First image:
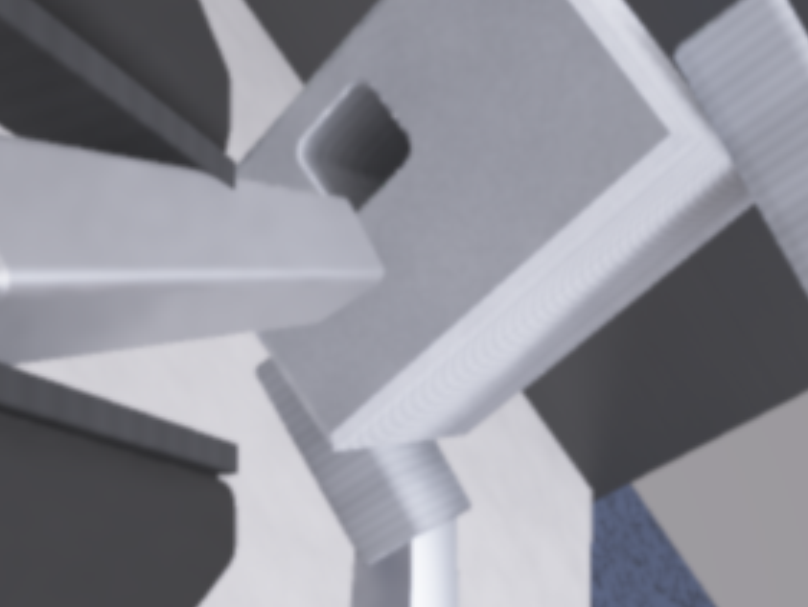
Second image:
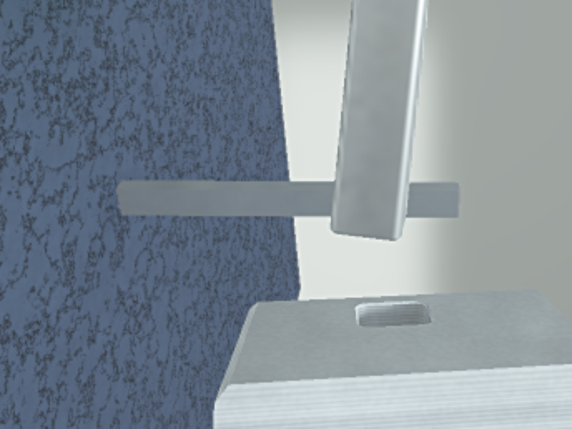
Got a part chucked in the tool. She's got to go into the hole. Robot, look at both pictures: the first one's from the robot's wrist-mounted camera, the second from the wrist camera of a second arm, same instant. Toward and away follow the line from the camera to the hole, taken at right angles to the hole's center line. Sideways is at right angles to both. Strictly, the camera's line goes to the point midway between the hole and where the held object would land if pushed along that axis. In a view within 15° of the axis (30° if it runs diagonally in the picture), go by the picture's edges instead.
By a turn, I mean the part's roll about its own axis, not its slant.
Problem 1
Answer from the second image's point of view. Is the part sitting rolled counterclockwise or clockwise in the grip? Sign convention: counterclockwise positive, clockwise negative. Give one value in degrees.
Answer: 24

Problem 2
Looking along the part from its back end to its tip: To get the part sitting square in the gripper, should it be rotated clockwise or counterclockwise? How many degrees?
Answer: clockwise, 24°
